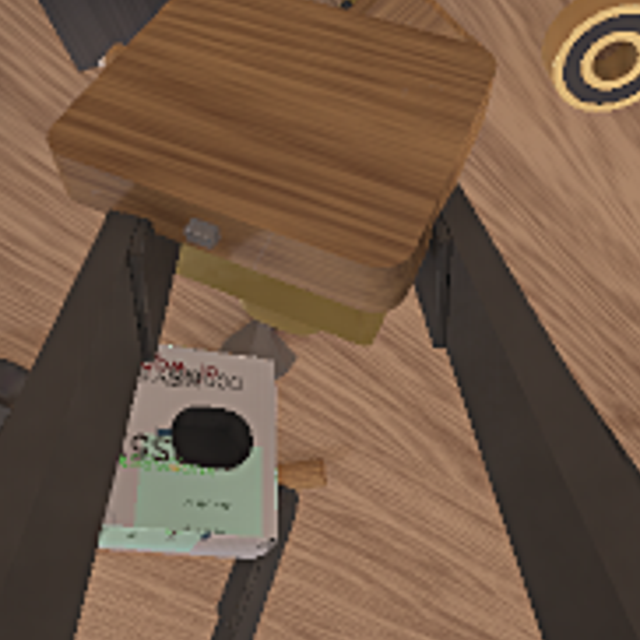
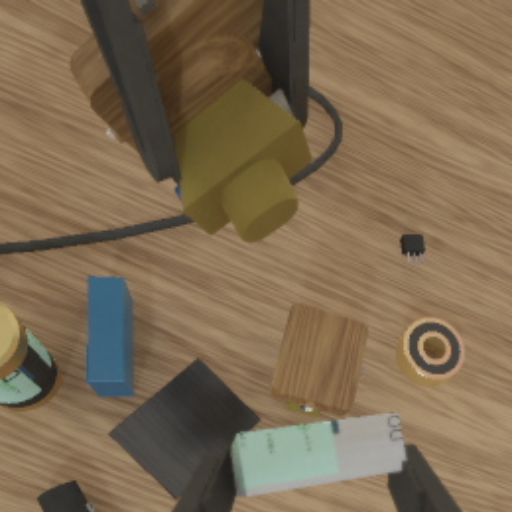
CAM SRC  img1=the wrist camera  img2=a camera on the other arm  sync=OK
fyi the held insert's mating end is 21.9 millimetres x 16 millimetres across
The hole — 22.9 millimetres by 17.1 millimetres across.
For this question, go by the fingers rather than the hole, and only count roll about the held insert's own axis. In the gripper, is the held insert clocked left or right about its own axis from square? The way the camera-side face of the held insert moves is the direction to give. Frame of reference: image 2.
Left

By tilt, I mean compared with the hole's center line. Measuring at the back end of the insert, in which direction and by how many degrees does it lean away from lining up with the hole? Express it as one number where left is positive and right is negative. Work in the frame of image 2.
+20.0°

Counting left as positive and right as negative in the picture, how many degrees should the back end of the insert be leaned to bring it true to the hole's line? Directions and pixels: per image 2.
-20.0°

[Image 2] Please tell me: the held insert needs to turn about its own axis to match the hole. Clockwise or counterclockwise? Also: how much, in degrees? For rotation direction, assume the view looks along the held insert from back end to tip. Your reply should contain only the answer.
Counterclockwise, 26.9°

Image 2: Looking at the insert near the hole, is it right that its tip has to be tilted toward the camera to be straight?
Yes

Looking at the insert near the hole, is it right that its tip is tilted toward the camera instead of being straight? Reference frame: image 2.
No

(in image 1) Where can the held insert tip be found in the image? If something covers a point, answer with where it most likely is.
[290, 297]

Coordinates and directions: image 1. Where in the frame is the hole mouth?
[212, 436]

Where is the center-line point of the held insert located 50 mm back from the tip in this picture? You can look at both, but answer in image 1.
[282, 118]

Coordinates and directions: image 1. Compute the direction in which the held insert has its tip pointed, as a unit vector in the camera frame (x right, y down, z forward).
[0.01, 0.64, 0.77]

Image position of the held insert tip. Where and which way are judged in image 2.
[270, 221]

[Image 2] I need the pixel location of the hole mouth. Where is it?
[312, 434]

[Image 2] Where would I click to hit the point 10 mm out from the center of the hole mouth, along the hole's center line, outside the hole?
[307, 403]

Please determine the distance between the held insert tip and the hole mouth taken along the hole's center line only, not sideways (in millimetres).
69 mm

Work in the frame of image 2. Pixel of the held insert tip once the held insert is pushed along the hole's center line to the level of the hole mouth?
[305, 434]

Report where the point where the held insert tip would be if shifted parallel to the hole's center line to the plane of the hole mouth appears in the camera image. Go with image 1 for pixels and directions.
[202, 439]

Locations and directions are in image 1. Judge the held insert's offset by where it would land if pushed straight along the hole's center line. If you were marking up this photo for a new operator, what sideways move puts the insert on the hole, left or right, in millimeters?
Right, 2 mm

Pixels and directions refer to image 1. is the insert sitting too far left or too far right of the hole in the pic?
too far left
